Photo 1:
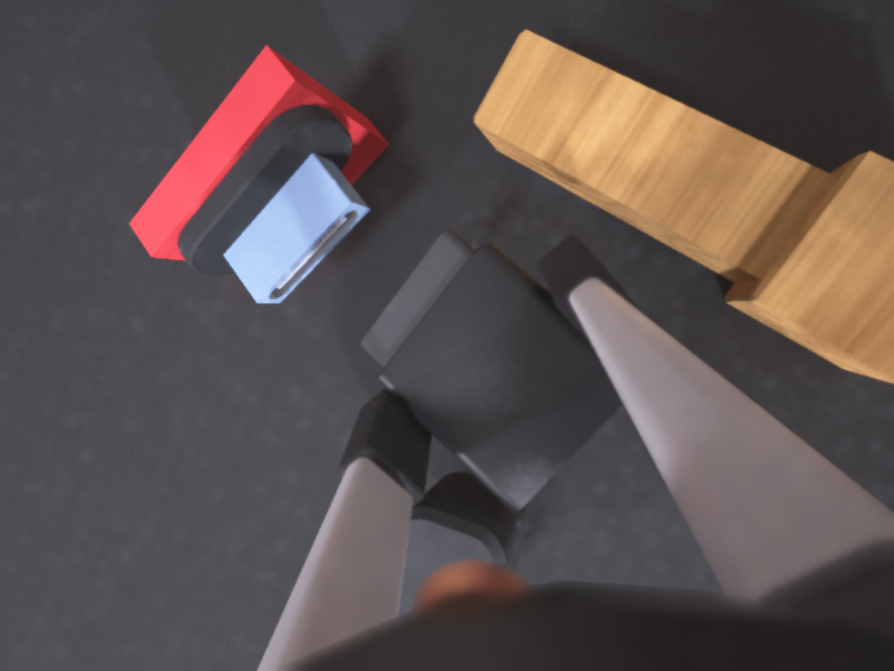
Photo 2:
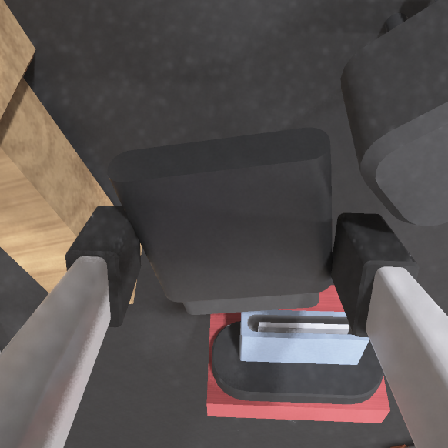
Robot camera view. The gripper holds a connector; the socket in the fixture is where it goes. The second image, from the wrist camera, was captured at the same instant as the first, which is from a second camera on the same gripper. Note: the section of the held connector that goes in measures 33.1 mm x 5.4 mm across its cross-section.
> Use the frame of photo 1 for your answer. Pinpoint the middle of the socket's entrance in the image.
[312, 256]

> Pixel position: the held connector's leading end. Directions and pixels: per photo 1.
[404, 289]

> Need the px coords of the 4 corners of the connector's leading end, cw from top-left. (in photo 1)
[445, 227], [453, 230], [368, 343], [357, 345]

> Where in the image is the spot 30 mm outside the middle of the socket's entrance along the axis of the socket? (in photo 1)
[381, 349]

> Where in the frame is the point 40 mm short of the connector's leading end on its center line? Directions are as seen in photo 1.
[543, 415]

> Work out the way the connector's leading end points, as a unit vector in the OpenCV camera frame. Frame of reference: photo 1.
[-0.72, -0.66, 0.22]

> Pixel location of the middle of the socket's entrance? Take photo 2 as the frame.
[304, 324]

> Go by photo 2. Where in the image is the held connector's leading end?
[250, 302]

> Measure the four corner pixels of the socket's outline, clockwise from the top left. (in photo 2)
[247, 314], [359, 317], [362, 334], [248, 331]

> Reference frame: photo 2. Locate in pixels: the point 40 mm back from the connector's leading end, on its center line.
[223, 190]

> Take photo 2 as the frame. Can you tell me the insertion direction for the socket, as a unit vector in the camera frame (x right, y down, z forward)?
[0.03, 0.65, 0.76]

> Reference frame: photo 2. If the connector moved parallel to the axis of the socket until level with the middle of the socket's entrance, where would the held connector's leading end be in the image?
[246, 349]

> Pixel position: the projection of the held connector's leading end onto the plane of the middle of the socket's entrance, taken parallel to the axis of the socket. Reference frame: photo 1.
[338, 203]

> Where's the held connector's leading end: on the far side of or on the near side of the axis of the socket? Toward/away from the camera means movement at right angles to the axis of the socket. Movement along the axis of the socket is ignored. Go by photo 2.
near side

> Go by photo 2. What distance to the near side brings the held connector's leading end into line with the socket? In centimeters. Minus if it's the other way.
-1.19

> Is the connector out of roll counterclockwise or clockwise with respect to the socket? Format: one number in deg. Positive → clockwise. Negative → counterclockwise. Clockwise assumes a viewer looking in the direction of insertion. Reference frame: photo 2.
0

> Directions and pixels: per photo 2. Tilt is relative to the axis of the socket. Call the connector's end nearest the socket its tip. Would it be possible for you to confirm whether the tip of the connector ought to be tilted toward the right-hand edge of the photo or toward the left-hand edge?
It ought to be tilted toward the left-hand edge.

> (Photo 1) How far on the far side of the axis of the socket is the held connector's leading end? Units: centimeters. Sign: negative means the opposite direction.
-1.42

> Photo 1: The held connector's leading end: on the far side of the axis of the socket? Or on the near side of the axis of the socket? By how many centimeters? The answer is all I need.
near side, 1.42 cm
